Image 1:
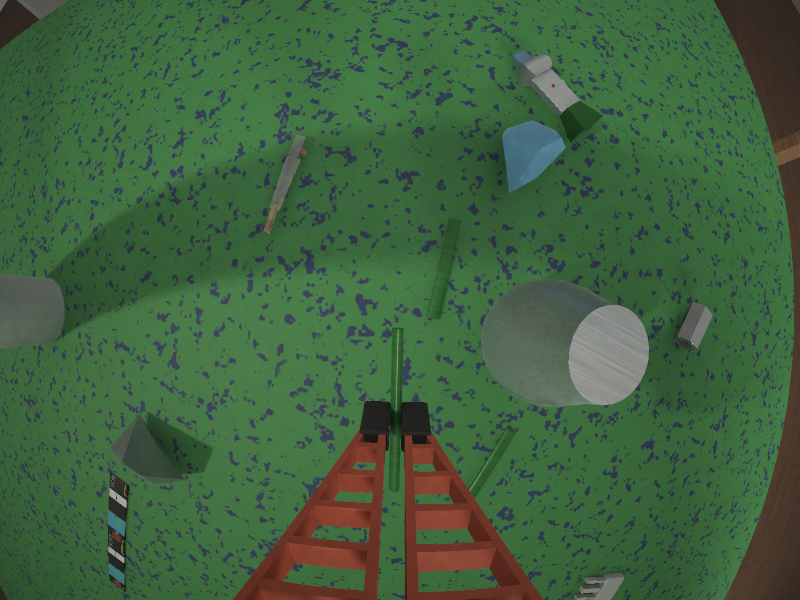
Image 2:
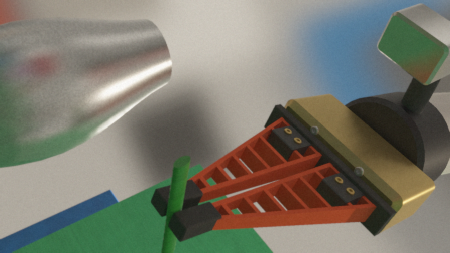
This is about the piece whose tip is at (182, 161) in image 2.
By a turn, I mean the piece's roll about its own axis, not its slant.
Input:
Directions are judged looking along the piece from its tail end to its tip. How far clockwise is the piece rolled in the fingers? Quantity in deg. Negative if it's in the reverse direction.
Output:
10.0
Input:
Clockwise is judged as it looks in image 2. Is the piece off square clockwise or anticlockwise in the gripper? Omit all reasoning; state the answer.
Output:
anticlockwise
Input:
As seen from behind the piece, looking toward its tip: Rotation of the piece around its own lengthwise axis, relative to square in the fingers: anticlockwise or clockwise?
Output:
clockwise
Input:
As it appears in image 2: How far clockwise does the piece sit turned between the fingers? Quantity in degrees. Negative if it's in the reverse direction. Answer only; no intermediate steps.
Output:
-10.0
